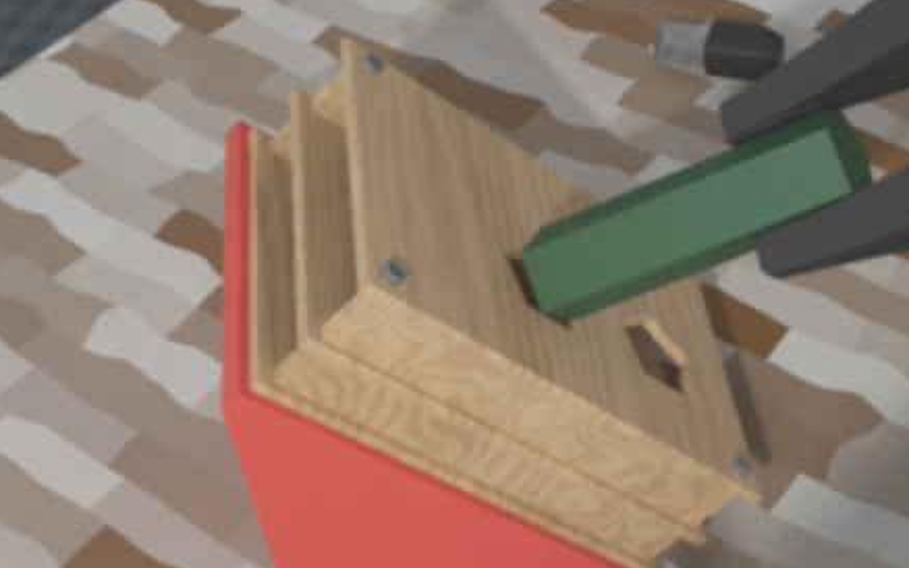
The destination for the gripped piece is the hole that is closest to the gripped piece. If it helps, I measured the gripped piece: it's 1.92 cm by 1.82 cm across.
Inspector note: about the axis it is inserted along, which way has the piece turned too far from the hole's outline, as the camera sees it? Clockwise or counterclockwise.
counterclockwise
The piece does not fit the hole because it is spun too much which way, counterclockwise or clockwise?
counterclockwise
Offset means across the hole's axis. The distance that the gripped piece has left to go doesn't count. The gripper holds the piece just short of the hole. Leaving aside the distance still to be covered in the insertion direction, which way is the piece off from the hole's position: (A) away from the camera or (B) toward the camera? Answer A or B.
B
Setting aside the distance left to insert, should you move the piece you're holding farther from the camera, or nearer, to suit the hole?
Farther
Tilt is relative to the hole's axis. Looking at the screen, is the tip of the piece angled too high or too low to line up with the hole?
Too high
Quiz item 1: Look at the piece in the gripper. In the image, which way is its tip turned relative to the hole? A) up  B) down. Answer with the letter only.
A
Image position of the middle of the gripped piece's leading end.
x=551, y=276
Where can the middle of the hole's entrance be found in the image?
x=546, y=287
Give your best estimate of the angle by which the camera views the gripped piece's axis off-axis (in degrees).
62°
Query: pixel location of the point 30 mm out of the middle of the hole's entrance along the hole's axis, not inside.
x=656, y=193
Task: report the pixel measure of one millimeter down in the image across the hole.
5.2
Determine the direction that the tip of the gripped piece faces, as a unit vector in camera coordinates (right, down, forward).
[-0.85, 0.36, 0.38]
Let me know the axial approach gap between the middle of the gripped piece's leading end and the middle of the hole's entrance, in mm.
3.9 mm
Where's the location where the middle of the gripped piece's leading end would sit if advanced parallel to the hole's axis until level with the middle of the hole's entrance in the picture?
x=536, y=288
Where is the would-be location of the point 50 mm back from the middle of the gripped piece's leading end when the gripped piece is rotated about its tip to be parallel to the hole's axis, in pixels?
x=741, y=113
